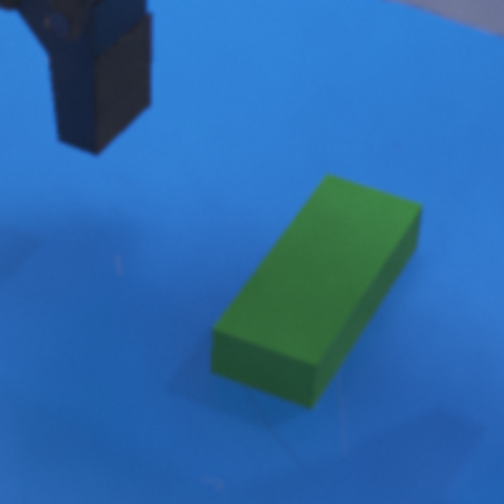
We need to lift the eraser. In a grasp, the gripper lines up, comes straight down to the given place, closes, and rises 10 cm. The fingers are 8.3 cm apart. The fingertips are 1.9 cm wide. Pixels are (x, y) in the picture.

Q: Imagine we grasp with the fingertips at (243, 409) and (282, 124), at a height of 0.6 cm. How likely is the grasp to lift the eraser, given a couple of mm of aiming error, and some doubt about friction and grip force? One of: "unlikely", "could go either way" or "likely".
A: could go either way
